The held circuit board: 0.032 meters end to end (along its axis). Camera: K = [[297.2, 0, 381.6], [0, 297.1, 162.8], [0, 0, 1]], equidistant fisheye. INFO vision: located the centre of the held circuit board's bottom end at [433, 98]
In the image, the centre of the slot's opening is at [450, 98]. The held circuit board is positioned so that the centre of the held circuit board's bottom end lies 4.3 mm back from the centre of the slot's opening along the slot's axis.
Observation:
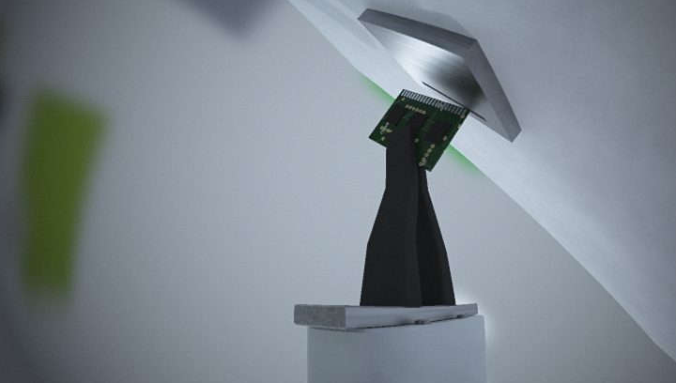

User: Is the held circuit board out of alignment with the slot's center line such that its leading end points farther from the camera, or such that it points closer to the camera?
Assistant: farther
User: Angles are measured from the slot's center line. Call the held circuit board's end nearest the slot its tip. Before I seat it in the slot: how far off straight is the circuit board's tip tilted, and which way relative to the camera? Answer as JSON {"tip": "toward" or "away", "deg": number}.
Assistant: {"tip": "away", "deg": 10}
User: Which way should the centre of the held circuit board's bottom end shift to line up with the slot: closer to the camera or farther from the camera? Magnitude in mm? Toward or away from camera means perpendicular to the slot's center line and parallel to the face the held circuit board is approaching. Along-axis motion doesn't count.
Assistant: Can't tell exactly from this view: somewhere between 9.0 mm closer and 2.0 mm farther. I'd look again from closer, or from another side.
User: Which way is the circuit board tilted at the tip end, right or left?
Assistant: Left
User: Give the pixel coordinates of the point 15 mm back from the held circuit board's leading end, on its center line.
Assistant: [416, 123]
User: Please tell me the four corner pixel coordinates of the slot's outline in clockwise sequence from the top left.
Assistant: [420, 80], [484, 118], [486, 122], [423, 84]
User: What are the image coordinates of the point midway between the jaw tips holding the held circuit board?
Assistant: [403, 134]
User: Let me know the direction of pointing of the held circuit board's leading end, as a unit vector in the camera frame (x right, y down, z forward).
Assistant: [0.57, -0.82, 0.06]
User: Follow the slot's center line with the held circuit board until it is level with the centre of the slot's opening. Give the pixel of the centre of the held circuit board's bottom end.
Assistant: [439, 92]
